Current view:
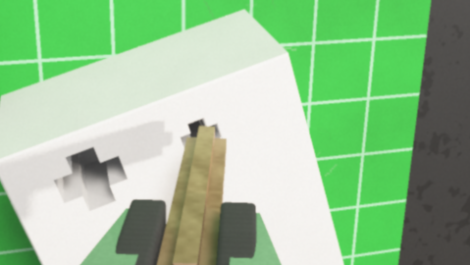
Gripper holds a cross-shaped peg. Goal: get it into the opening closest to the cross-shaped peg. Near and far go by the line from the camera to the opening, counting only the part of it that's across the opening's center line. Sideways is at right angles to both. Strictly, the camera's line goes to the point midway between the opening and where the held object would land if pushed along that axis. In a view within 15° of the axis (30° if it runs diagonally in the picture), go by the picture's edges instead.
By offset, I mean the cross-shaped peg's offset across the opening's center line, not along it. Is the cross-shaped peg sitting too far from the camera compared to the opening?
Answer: No
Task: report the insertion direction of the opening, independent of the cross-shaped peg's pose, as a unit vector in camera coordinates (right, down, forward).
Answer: [-0.25, -0.33, 0.91]
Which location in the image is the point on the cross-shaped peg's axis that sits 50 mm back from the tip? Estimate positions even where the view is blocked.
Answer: [192, 238]
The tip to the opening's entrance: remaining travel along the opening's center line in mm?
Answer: 16 mm
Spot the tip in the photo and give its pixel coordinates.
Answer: [206, 144]
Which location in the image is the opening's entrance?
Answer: [200, 138]
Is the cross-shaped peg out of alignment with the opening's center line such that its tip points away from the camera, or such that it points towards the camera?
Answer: Away
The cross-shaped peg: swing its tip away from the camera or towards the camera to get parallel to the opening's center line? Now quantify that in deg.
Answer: Towards, 12°
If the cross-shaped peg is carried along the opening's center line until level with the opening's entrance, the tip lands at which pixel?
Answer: [194, 119]
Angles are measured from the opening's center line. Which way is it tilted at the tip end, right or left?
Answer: right
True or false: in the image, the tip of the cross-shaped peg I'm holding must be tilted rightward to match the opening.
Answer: False
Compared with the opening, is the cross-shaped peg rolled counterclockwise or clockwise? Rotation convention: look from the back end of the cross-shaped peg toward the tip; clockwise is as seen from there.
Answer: Clockwise
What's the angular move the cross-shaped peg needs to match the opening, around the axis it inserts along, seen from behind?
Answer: 18 degrees counterclockwise
